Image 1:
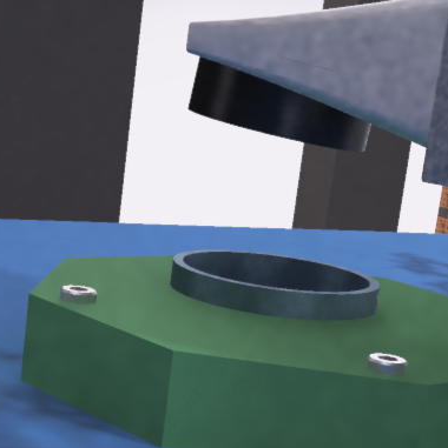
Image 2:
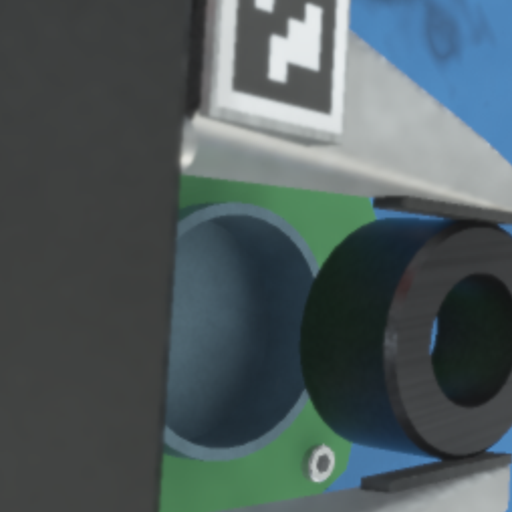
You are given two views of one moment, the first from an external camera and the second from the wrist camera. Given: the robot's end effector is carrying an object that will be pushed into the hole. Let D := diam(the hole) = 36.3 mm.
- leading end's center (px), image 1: [276, 129]
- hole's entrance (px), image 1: [276, 270]
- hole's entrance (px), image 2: [237, 330]
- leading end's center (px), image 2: [392, 331]
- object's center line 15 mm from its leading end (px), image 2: [469, 339]
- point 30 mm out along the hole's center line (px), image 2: [392, 335]
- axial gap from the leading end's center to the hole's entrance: 26.5 mm
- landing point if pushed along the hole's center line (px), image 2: [257, 327]
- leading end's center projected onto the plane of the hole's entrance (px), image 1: [257, 266]
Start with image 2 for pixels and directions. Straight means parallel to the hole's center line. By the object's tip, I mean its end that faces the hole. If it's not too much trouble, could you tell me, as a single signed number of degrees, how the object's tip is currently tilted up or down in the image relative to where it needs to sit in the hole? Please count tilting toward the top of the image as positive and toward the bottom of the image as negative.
+3°
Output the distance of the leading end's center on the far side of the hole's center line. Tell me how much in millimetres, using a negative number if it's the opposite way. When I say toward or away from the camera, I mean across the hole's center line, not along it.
+4.0
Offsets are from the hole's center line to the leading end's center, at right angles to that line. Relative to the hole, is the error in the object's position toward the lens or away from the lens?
Away from the lens
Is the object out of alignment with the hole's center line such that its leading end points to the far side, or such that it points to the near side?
far side
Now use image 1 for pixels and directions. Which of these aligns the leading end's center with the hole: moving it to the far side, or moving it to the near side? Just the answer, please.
near side
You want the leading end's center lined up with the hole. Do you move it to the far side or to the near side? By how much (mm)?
near side, 1.6 mm
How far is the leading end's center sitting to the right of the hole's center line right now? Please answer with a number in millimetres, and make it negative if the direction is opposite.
-3.7
